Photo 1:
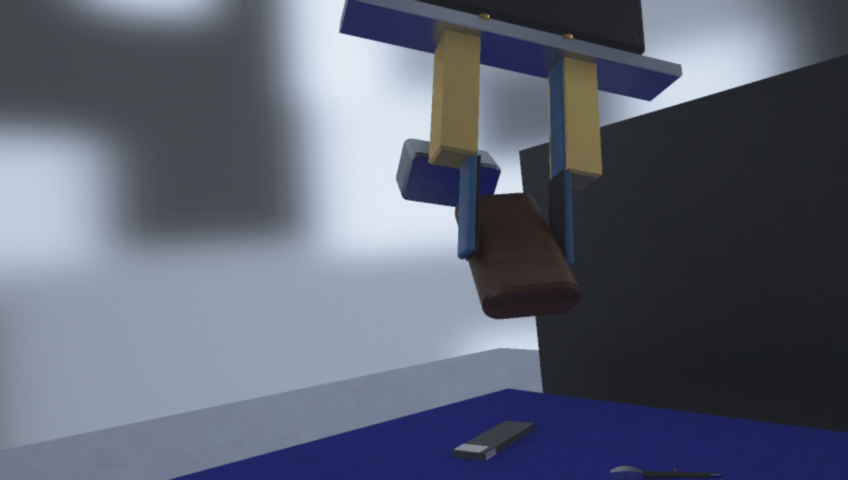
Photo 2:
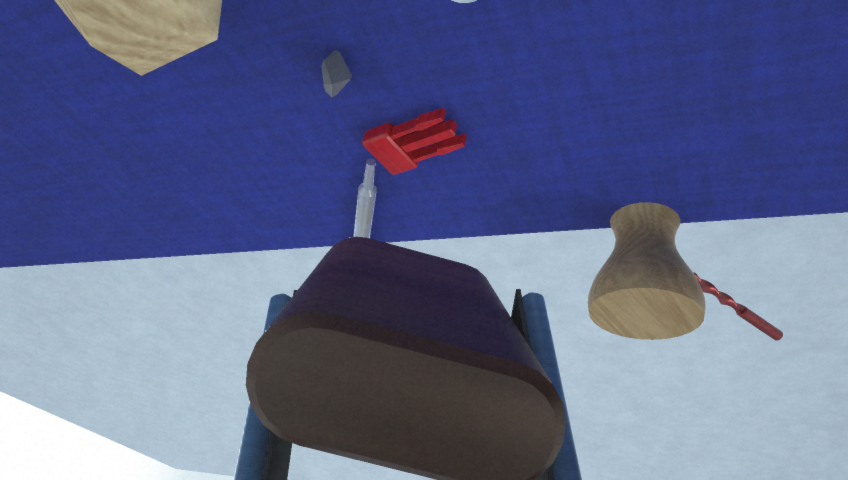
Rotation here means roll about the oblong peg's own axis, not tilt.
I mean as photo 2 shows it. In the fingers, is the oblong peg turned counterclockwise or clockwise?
Clockwise
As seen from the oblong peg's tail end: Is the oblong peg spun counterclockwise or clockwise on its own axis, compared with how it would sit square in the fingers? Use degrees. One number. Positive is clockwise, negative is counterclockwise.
15
